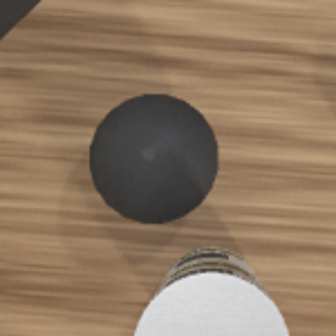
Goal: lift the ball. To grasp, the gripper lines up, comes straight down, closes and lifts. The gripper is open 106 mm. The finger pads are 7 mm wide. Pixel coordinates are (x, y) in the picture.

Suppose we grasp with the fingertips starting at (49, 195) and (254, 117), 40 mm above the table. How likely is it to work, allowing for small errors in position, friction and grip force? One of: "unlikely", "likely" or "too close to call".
likely
